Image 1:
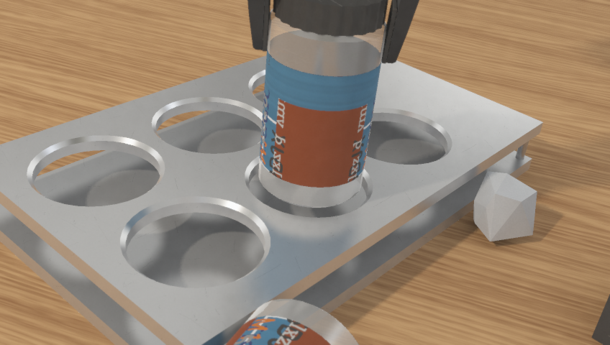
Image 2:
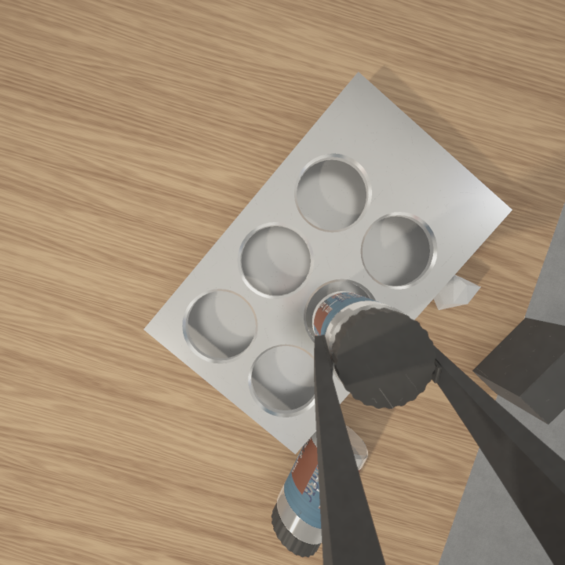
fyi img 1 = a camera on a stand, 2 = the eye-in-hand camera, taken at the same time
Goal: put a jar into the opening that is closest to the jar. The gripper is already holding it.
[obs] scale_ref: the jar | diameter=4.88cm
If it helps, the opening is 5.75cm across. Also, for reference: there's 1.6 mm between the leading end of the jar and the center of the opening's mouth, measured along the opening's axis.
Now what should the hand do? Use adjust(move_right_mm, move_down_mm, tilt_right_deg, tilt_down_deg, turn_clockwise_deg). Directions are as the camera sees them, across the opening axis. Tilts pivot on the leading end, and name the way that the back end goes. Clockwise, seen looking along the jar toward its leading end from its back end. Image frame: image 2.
adjust(-0.3, -3.1, 0, 0, 0)
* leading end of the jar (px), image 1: (309, 180)
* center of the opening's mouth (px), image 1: (309, 179)
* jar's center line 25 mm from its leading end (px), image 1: (315, 134)
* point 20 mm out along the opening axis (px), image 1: (313, 143)
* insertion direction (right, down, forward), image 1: [-0.10, 0.84, 0.54]
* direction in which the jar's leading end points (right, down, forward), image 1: [-0.10, 0.84, 0.54]
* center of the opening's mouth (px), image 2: (341, 316)
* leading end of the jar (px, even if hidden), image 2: (342, 321)
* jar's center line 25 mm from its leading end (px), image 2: (349, 327)
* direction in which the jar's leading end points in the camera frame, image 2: [0.00, -0.06, 1.00]
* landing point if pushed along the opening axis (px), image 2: (341, 320)
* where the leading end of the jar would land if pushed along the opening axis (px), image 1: (309, 183)
